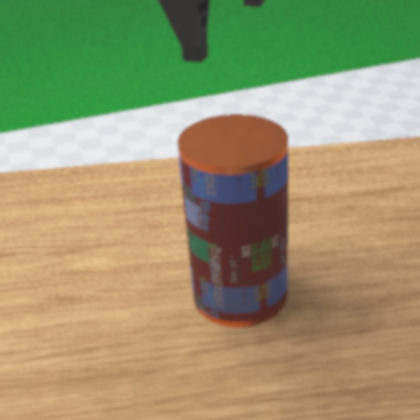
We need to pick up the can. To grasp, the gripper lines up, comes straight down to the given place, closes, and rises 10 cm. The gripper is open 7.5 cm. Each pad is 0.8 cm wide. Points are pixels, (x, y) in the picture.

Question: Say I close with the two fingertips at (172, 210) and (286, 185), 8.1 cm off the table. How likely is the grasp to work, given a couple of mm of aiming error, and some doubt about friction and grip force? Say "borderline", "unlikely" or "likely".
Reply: borderline
